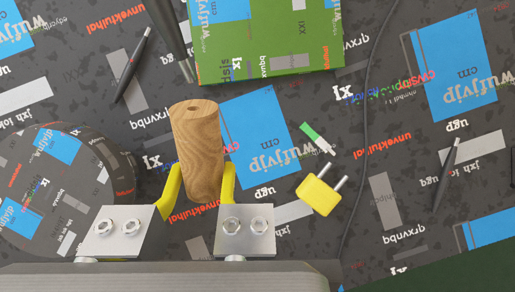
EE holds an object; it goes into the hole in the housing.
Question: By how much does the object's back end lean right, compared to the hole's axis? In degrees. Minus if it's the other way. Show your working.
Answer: Tip at (192, 80)
20 mm back along its center line: (163, 15)
If it were straight, that would be at (182, 11)
The difference has a component of 19.1 px left
At about 3.67 px/mm, that's 19.1 / 3.67 = 5.2 mm
Its back end leans asin(5.2 / 20) = 15° that way, so its tip points right
Answer: -15

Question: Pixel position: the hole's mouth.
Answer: (193, 108)

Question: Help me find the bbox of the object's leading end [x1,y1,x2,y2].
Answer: [187, 78, 197, 83]

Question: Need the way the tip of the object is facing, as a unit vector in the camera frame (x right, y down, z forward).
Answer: [0.25, 0.75, 0.61]

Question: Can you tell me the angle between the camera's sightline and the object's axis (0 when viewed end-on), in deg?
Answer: 71 degrees

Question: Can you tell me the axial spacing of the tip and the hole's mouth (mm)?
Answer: 9.8 mm

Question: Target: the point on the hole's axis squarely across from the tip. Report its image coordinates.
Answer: (189, 80)

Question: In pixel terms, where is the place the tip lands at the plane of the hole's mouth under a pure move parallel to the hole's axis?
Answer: (196, 108)
